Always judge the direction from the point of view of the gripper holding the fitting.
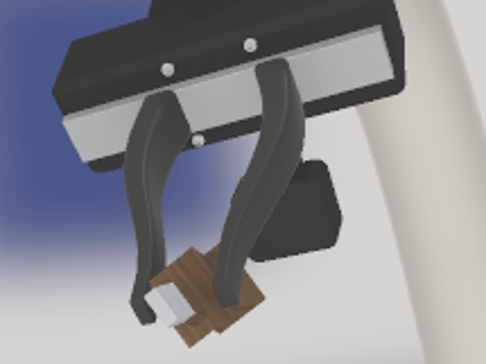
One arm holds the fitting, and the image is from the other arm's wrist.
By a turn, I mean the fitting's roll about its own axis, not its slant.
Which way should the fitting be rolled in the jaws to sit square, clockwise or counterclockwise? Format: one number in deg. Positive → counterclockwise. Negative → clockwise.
25
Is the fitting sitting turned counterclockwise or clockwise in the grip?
clockwise
